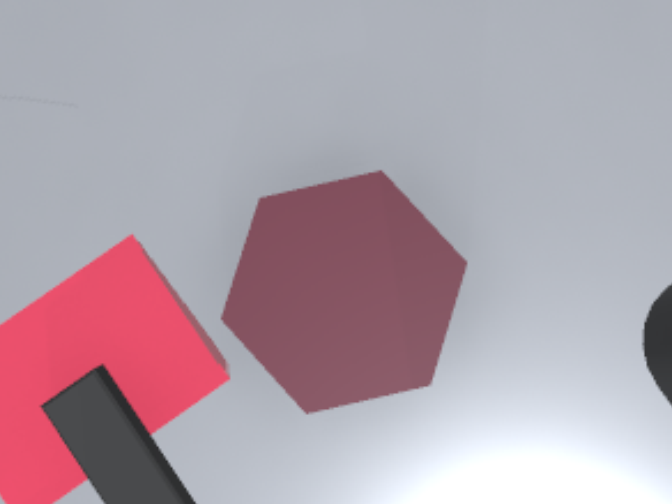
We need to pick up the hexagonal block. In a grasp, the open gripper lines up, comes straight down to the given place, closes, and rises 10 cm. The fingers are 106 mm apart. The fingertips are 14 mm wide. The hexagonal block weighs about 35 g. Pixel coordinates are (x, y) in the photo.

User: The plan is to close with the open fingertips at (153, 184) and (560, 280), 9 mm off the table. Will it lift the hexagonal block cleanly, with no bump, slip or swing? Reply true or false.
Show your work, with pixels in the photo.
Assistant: Way in: clear.
The fingers overlap it by 6 mm from their tips.
Width at the pads: 54 mm
Once gripped, the pads press on it head-on.
Weight: about 35 g
Center of mass: (345, 289), 14 mm horizontally from the middle of where it's gripped
The pads can hold that.
Answer: true
